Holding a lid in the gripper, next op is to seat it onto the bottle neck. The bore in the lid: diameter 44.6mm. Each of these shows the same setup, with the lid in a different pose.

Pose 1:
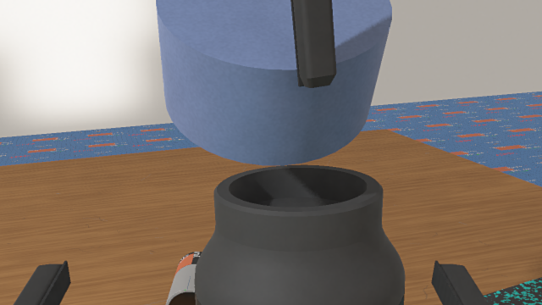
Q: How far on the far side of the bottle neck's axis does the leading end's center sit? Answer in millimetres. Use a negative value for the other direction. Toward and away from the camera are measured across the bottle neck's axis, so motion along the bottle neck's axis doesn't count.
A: -3.0
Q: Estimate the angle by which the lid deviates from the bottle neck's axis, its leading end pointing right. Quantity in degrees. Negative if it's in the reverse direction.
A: -5
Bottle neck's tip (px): (297, 185)
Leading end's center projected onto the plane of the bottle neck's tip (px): (269, 189)

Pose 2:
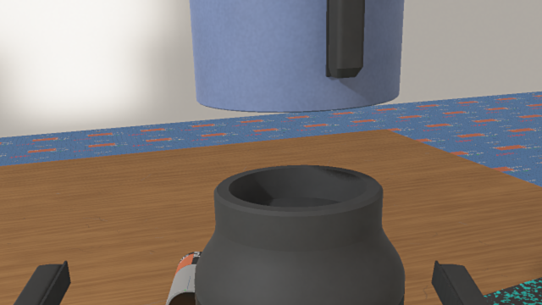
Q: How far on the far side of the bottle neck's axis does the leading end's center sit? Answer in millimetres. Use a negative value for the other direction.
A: 0.0
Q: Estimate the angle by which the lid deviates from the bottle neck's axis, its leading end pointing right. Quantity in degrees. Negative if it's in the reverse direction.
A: 0
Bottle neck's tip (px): (297, 185)
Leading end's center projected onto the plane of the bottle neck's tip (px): (297, 185)

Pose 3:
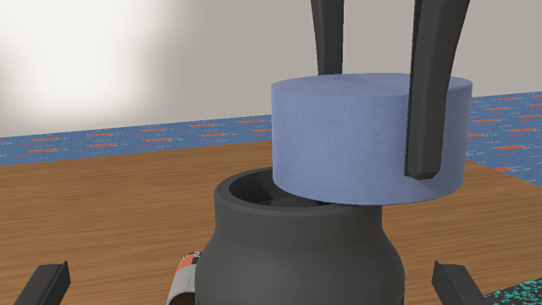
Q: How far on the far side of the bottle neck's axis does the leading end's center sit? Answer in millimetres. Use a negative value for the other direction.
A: 6.5
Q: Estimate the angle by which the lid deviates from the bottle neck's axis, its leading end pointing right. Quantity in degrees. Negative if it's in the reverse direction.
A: 0
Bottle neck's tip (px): (297, 185)
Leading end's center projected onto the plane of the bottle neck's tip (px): (365, 178)

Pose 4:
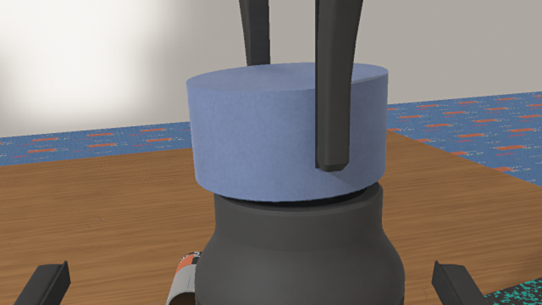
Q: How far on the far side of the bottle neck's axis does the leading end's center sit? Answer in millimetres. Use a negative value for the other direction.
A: 2.4
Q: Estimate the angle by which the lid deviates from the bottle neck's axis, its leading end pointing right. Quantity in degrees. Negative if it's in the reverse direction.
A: 1
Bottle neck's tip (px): (297, 185)
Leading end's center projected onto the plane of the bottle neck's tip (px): (289, 182)

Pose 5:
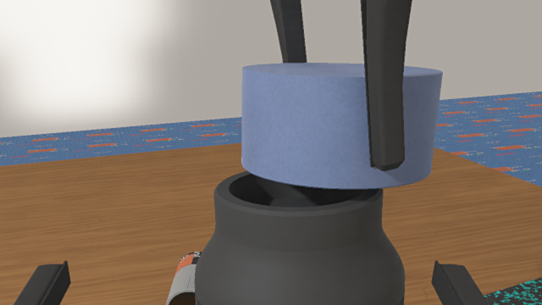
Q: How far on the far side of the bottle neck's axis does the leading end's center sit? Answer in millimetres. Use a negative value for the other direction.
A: 5.3
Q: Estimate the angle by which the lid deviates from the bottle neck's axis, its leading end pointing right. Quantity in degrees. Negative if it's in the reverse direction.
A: -3
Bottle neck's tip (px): (297, 185)
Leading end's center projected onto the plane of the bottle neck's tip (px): (334, 179)

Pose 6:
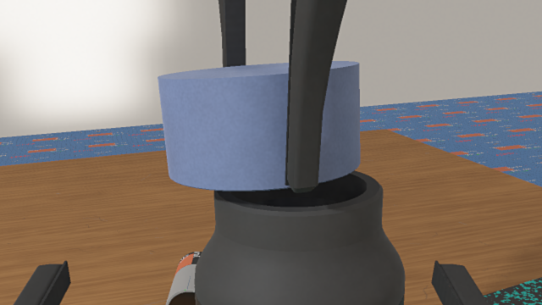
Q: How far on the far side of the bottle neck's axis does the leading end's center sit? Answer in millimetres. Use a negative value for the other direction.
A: 1.1
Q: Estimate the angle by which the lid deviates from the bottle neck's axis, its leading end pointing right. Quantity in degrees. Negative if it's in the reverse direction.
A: 2
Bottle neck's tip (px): (297, 185)
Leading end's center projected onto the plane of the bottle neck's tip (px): (264, 185)

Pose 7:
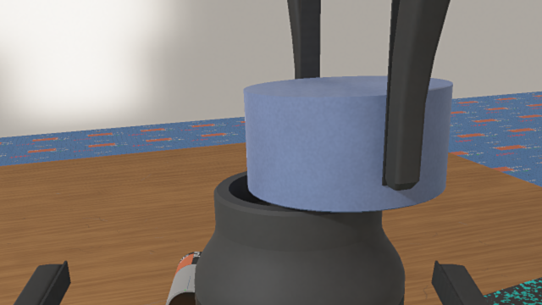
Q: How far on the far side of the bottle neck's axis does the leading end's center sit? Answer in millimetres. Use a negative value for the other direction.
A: -1.5
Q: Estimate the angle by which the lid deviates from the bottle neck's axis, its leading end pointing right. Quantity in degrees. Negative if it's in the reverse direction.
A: 0
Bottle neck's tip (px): (297, 185)
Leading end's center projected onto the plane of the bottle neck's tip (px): (344, 186)

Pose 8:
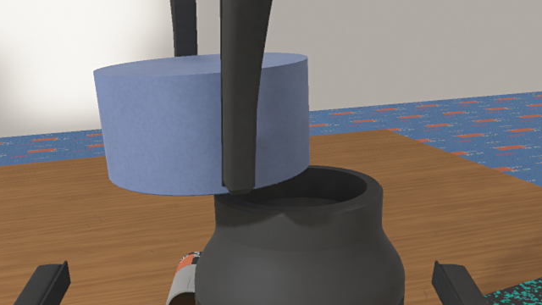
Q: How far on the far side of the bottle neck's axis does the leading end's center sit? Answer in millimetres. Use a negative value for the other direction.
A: -5.7
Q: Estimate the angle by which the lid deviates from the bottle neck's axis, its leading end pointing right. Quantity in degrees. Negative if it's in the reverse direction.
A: 1
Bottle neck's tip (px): (297, 185)
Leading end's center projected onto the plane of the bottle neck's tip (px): (212, 194)
